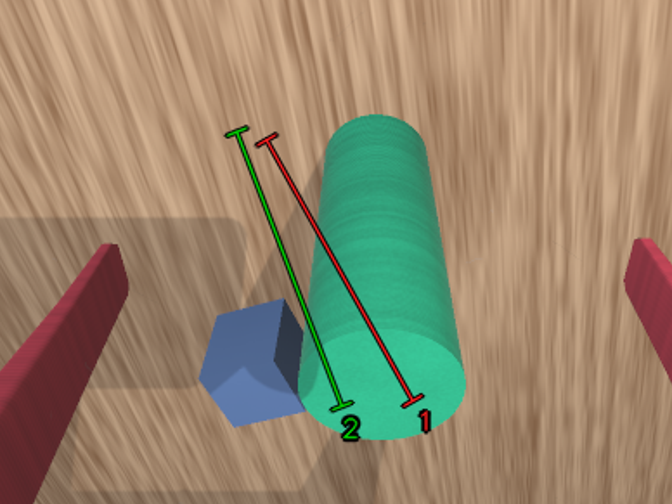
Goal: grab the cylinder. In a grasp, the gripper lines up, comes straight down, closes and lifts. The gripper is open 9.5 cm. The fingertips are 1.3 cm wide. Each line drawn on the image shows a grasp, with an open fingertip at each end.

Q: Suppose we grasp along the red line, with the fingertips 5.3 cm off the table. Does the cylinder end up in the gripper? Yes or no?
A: Yes
